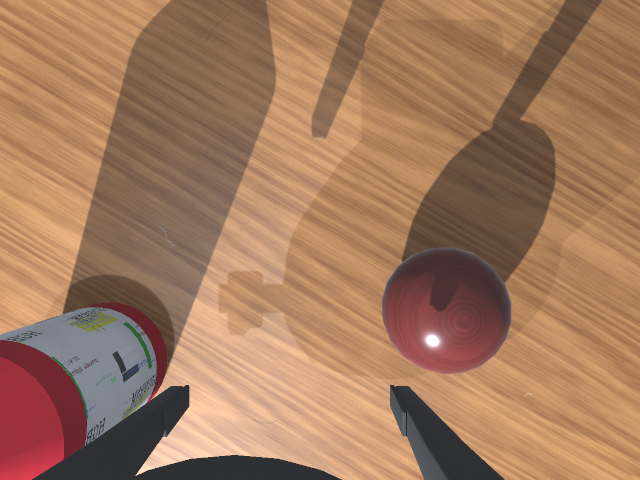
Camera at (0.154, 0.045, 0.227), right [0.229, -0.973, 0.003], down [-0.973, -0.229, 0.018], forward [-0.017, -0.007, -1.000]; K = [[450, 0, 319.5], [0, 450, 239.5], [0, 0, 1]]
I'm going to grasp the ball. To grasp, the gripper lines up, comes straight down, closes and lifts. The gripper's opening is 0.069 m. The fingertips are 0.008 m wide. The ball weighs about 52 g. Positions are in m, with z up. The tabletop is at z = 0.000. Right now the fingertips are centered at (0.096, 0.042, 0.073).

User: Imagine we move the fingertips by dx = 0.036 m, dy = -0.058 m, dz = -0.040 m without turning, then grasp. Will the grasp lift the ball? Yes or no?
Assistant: Yes

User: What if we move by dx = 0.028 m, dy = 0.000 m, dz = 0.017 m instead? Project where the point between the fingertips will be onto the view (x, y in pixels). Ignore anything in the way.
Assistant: (307, 326)

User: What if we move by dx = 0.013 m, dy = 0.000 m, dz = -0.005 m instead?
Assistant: (299, 354)

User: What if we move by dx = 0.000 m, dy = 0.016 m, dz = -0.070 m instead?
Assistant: (267, 337)

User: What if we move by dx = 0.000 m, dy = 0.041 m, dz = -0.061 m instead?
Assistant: (214, 329)

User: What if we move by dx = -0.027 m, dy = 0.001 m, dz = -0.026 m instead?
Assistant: (275, 435)
